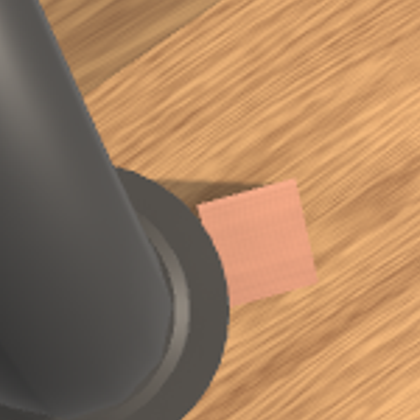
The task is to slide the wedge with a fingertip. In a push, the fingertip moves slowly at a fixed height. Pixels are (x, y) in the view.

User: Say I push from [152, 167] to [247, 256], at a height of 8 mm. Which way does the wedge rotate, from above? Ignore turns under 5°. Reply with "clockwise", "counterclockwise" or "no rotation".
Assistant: counterclockwise
